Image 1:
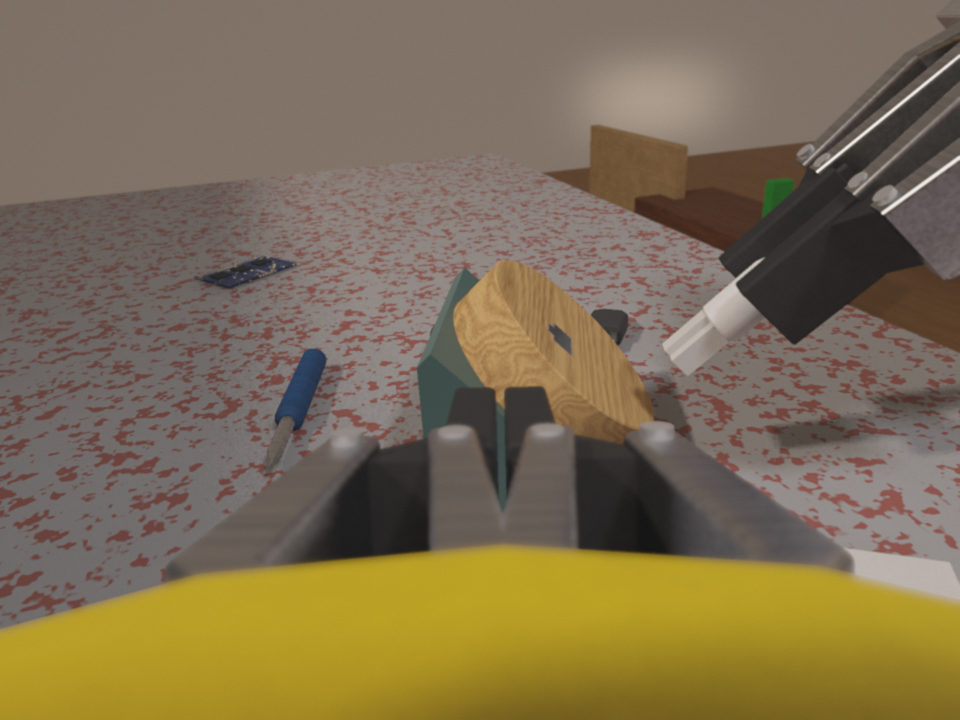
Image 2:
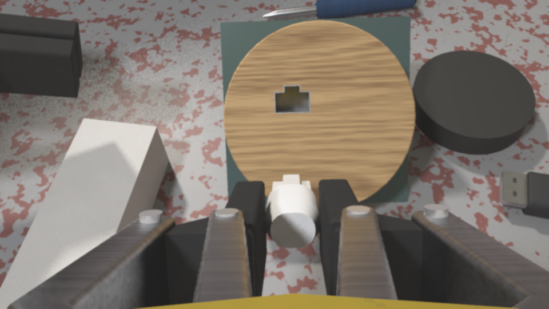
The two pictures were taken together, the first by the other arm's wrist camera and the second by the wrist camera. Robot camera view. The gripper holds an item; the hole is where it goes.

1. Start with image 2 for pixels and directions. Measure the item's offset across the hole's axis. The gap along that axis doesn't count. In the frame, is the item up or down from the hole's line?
It's down from the line in the frame.
